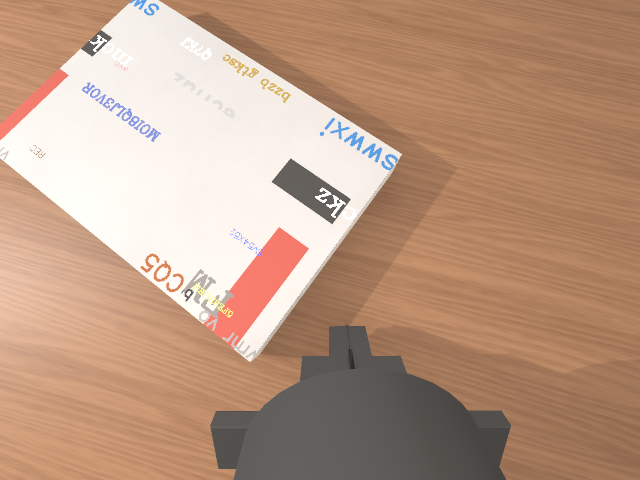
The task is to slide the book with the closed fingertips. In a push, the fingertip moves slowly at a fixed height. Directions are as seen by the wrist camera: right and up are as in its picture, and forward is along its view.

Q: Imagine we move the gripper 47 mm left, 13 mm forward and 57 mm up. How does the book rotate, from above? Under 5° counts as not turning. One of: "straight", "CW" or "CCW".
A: straight

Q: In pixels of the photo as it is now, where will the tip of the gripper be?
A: (255, 226)

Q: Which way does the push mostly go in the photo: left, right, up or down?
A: up

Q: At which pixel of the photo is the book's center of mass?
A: (196, 157)
